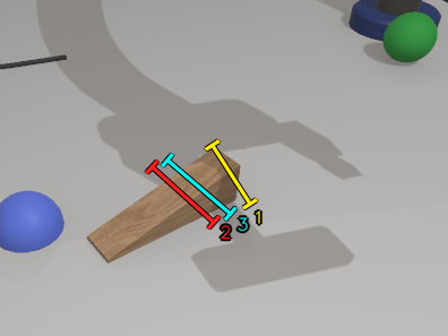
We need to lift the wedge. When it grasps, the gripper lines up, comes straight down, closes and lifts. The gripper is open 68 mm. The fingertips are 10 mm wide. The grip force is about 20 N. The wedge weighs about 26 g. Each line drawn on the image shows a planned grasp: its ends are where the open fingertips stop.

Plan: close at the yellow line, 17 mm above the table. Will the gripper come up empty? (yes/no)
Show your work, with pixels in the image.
Open fingertips: (212, 145) and (250, 203)
Way in: clear.
The fingers overlap it by 13 mm from their tips.
They meet a corner or a slope.
That's too steep for friction to hold.
Answer: yes
